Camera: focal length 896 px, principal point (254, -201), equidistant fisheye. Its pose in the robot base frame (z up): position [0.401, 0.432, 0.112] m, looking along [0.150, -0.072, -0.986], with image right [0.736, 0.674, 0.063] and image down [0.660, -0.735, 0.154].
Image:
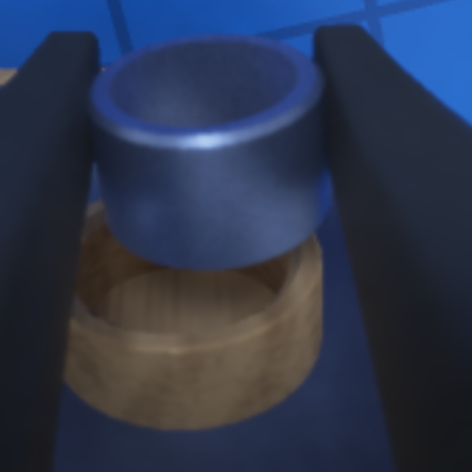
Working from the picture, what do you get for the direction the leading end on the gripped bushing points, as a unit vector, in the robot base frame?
[0.73, -0.68, 0.00]
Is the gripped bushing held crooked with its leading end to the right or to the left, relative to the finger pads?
Right
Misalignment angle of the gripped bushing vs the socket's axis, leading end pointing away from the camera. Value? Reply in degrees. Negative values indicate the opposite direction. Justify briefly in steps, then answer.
If it were straight, the gripped bushing would be seen about 55° from end-on
It's seen about 55° from end-on
Its tail end leans 55 - 55 = 0°
=> 0
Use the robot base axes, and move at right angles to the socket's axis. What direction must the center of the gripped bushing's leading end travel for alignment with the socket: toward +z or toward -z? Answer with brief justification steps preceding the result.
Move to the right ≈ -4.5 mm, along [0.71, 0.70, -0.04]
Move further from the camera ≈ 1.1 mm, along [-0.03, -0.03, -1.00]
z: -4.5 × -0.04 + 1.1 × -1.0 = -0.9 mm
=> -z
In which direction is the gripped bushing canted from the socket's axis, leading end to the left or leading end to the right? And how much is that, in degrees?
Right, 2°
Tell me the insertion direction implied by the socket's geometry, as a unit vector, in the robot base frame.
[0.70, -0.71, 0.00]
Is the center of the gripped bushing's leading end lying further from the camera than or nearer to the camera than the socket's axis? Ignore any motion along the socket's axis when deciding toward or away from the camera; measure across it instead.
Nearer
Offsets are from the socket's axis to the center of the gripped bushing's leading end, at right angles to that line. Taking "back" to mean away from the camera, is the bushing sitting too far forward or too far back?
too far forward
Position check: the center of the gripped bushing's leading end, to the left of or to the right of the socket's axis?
Right
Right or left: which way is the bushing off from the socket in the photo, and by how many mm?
Right, 4.5 mm
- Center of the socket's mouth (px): (178, 254)
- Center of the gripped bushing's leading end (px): (217, 200)
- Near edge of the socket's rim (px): (182, 326)
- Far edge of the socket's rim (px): (175, 195)
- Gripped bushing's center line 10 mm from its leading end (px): (207, 120)
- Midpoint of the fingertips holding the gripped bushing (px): (206, 69)
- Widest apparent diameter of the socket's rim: 220 px
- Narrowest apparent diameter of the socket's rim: 130 px
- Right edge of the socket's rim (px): (288, 246)
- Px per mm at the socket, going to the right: 9.2
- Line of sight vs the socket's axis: 52°
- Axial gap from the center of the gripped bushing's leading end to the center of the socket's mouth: 7.8 mm
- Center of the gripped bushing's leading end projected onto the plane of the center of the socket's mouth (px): (220, 258)
